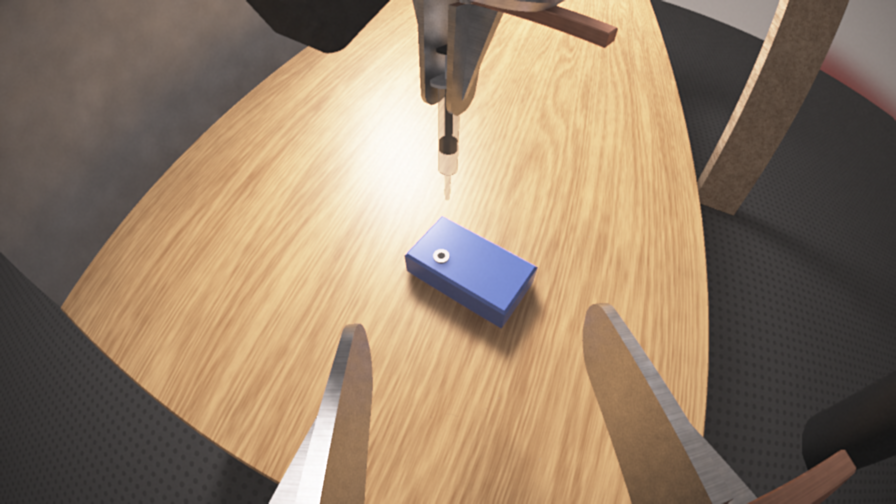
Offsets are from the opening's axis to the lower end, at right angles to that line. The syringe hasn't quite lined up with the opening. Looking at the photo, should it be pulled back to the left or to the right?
It should be pulled back to the left.

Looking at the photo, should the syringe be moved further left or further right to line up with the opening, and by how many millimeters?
Further left, 4.5 mm

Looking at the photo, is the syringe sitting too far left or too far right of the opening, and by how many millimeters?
Too far right, 4.5 mm

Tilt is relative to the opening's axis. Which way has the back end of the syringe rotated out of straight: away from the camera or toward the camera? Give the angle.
Away from the camera, 6°

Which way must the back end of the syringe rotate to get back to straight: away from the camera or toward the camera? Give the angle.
Toward the camera, 6°

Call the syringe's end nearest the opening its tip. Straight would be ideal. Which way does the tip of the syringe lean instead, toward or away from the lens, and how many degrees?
Toward the lens, 6°

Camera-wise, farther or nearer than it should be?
Nearer
